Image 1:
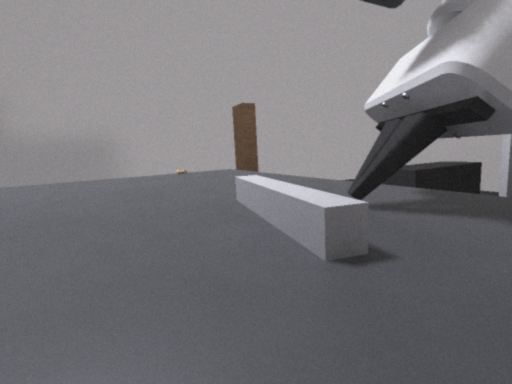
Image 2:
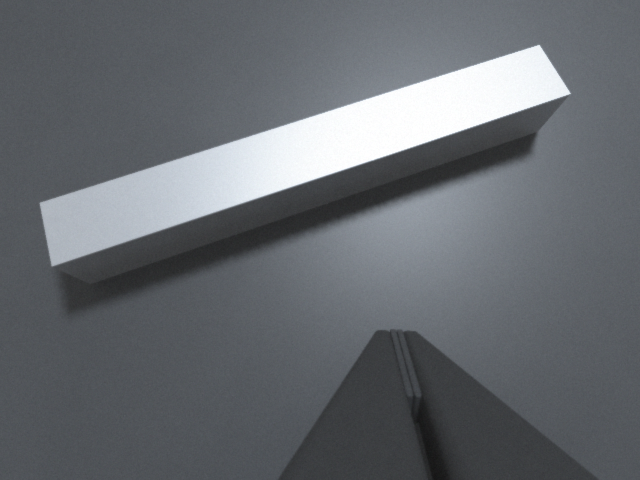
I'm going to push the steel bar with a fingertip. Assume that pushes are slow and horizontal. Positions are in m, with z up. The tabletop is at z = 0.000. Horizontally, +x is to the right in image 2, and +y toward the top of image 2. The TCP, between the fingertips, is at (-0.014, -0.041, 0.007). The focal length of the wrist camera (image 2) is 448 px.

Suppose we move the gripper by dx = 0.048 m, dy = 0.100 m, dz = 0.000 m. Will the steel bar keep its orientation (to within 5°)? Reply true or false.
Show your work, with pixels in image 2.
The push goes from (394, 341) to (521, 39).
In image 2, it goes mostly up.
The center of mass is at (317, 163). Projected to the push's height, it's at (317, 168).
The push's line passes right of the center of mass.
Pushing up, right of the center of mass, turns it counterclockwise.
Answer: false

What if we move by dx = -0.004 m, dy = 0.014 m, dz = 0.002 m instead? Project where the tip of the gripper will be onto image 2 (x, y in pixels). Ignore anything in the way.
(378, 287)

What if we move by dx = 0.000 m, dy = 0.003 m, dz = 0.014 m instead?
(404, 324)

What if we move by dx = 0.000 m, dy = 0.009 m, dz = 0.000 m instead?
(392, 307)
